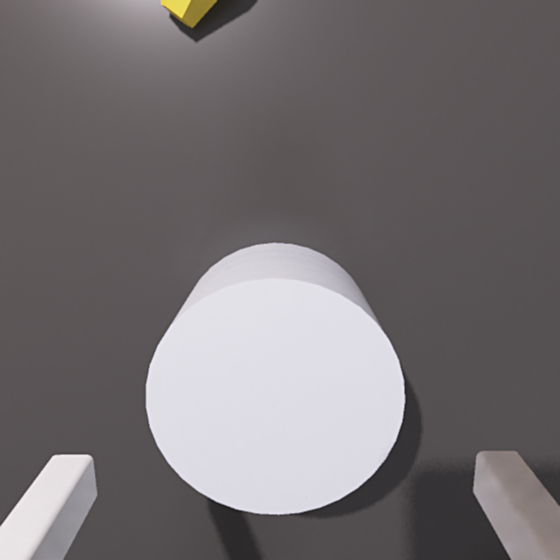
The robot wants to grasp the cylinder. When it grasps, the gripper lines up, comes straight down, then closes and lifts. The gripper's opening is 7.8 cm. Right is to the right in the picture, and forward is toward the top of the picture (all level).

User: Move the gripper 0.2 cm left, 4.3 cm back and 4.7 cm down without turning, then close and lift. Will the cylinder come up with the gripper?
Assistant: No
